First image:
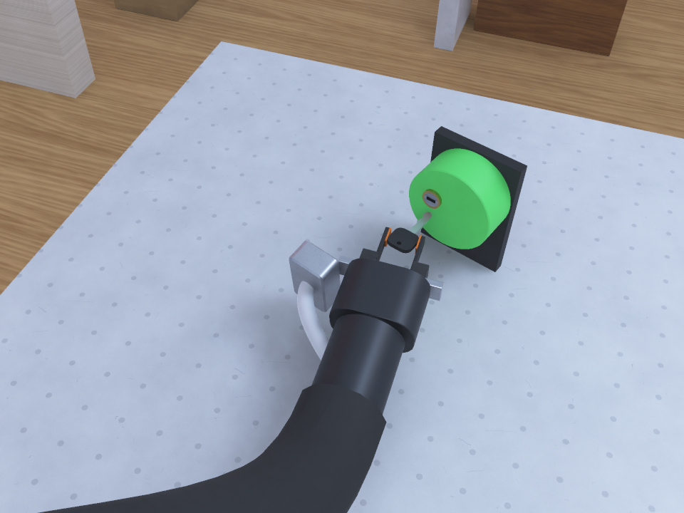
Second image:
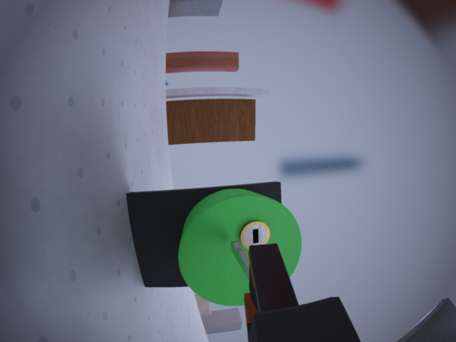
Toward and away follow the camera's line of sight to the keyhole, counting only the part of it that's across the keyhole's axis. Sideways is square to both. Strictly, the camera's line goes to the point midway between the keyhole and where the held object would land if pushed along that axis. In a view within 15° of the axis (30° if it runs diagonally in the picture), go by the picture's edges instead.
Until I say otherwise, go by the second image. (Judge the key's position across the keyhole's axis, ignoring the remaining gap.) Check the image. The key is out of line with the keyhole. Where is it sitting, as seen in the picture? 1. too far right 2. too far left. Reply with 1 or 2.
2

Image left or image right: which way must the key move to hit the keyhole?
Image right

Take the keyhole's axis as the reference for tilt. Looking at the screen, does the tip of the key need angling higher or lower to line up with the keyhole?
Lower

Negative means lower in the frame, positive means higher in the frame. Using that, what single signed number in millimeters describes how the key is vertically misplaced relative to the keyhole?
-2.4 mm

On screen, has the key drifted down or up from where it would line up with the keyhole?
Down

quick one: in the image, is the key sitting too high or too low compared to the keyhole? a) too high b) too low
b

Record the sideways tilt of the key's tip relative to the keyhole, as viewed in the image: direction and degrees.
Left, 4°
